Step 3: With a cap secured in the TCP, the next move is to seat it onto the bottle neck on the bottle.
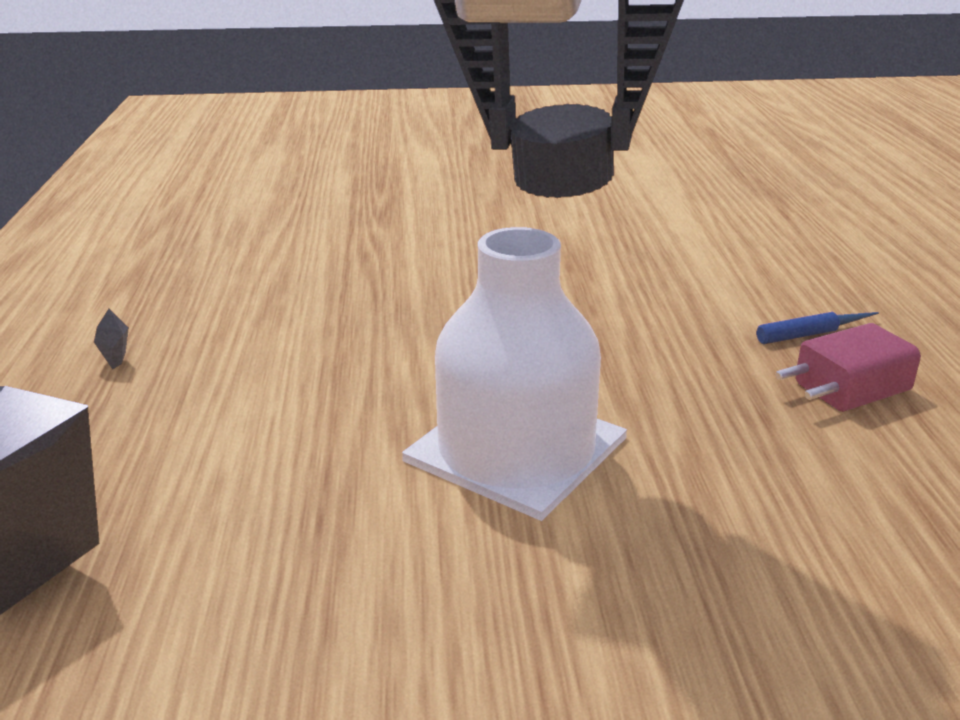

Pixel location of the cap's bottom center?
(564, 175)
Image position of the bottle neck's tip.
(519, 242)
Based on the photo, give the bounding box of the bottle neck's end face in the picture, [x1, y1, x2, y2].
[479, 227, 558, 258]
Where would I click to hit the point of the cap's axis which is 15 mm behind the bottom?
(561, 139)
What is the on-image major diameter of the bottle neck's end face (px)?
79
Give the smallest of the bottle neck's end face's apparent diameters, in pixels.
31
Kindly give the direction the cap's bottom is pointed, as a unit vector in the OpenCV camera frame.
[0.10, 0.81, 0.57]
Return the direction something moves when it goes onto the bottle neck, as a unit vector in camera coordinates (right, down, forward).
[0.01, 0.87, 0.49]
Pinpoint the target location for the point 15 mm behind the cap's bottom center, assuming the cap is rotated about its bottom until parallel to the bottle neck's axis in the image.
(565, 137)
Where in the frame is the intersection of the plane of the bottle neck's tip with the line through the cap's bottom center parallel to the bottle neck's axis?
(562, 224)
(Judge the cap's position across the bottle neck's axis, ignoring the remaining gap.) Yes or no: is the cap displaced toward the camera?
No
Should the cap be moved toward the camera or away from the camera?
toward the camera
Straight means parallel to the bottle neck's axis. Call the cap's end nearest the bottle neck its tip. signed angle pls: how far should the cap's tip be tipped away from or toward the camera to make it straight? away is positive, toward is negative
-5.8°
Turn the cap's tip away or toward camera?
toward
